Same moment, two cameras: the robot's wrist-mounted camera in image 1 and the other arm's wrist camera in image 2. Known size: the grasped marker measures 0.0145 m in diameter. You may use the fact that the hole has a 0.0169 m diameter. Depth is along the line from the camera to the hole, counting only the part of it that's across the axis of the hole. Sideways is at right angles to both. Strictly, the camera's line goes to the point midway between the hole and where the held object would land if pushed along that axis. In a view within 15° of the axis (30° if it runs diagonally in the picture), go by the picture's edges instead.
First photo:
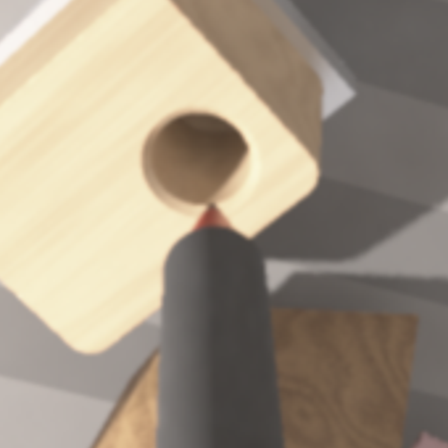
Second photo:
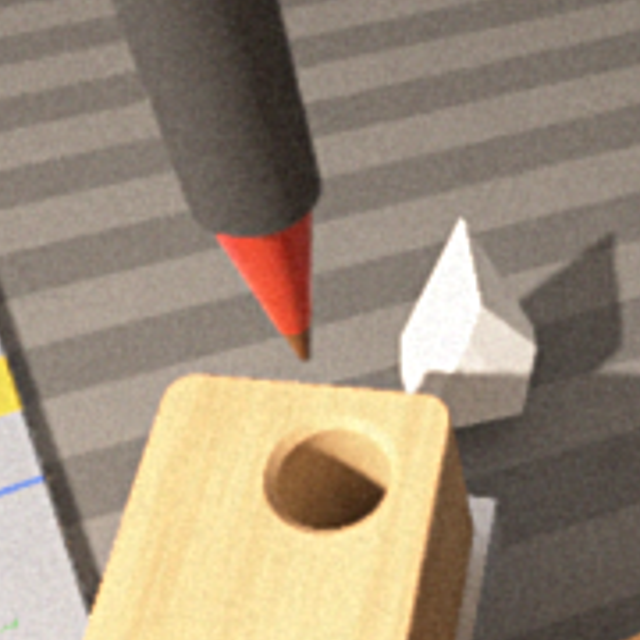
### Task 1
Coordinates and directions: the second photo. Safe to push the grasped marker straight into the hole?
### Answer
No. Swing the grasped marker's back end 4° left and 6° towards the camera, pivoting on its leading end. Shift the grasped marker 3 mm left and 4 mm towards the camera. Then slide it straight in.

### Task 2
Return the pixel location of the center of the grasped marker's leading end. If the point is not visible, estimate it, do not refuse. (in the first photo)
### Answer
(212, 206)

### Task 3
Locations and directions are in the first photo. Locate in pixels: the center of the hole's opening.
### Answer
(200, 163)

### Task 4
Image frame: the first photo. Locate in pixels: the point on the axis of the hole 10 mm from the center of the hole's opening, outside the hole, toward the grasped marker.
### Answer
(195, 189)

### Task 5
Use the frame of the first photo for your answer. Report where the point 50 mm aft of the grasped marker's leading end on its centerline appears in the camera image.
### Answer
(217, 353)

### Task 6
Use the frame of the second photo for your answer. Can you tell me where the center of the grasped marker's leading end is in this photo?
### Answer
(305, 357)

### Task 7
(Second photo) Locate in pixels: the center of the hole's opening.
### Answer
(331, 473)

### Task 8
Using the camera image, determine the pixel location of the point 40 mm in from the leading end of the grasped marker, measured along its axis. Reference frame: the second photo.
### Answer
(218, 68)

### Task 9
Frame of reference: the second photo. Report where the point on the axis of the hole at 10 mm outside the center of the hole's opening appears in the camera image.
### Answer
(315, 436)

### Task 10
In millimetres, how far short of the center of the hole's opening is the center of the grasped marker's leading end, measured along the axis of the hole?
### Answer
22 mm

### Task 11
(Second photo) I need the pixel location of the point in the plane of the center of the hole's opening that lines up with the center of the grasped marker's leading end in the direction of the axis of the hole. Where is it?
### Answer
(340, 446)

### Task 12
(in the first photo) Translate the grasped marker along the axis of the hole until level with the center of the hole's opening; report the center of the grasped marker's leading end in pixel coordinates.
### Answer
(222, 148)

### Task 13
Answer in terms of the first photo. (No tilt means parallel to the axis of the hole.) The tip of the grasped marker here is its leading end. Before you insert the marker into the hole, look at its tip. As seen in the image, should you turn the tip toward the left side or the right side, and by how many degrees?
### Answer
The right side, 4 degrees

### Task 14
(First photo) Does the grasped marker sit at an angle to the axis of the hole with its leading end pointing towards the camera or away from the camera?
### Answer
away

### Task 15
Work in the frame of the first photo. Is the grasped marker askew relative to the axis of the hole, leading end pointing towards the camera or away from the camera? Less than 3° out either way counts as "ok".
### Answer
away
